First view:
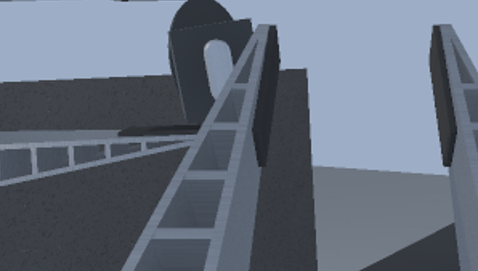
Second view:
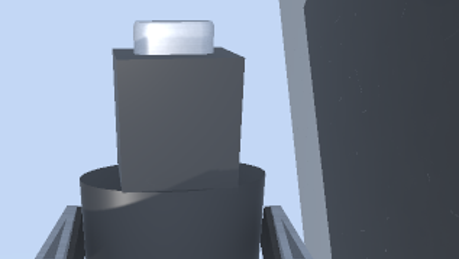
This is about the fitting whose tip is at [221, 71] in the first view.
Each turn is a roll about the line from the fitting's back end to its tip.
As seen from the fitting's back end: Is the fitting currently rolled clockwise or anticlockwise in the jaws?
clockwise
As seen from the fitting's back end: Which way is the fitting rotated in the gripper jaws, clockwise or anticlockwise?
clockwise
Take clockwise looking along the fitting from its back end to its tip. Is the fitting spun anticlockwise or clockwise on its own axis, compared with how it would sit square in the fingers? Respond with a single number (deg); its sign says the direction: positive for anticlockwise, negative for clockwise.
-8.0
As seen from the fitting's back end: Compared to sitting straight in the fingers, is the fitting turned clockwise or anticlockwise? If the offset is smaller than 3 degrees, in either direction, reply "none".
clockwise
